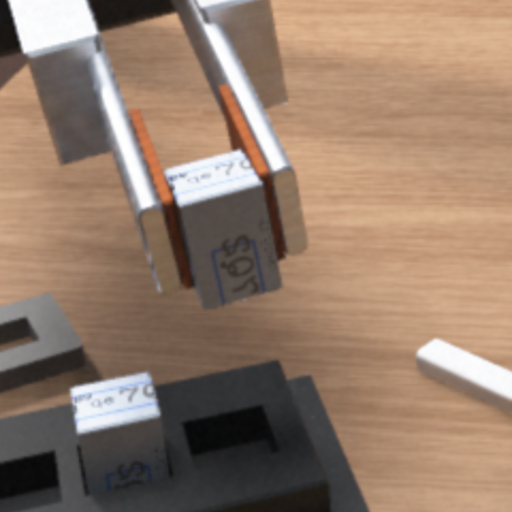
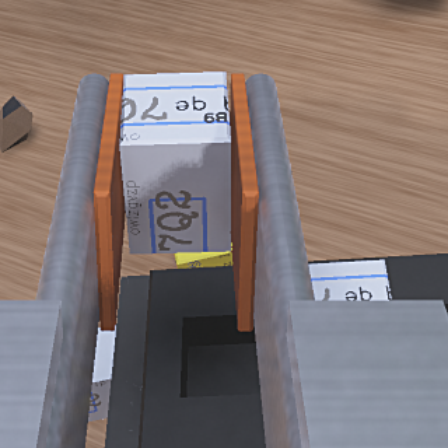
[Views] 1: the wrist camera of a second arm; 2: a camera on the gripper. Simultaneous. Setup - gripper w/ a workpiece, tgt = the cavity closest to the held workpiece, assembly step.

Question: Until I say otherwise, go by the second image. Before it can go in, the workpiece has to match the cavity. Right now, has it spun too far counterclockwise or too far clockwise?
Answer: counterclockwise
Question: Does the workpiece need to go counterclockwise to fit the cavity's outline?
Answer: No
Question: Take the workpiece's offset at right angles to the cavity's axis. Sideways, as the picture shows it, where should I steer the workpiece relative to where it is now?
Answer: Further right
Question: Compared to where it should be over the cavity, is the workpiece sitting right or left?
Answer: left
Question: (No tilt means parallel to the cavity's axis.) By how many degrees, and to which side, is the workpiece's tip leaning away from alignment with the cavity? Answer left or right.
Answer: 5.0 degrees, left
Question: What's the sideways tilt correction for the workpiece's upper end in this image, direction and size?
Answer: Left, 5.0°
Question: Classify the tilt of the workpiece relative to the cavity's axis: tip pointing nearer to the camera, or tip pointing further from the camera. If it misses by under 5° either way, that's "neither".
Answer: neither
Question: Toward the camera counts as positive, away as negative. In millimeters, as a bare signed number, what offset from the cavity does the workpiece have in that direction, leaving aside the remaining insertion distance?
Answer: -0.8
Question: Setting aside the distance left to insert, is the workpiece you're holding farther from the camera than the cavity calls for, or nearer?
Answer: Farther
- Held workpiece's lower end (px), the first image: (235, 281)
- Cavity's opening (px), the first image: (229, 436)
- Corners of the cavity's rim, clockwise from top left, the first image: (181, 422), (262, 404), (279, 451), (195, 471)
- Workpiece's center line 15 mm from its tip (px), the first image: (220, 215)
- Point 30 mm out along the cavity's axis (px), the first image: (215, 311)
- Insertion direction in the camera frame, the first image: [0.01, 0.90, 0.44]
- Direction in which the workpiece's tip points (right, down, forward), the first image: [0.09, 0.88, 0.46]
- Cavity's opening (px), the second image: (228, 353)
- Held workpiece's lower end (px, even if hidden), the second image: (179, 217)
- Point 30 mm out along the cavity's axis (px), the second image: (211, 242)
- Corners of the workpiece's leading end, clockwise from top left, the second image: (135, 186), (223, 183), (227, 251), (133, 253)
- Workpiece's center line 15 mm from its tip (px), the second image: (176, 148)
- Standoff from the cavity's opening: 35.9 mm
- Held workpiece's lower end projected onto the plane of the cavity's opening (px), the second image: (203, 353)
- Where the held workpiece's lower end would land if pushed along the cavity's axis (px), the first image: (251, 432)
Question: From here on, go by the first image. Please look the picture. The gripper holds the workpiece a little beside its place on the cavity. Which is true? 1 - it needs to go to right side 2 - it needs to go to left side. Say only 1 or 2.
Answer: 2
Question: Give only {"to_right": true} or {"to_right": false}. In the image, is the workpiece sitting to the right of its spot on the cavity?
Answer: {"to_right": true}
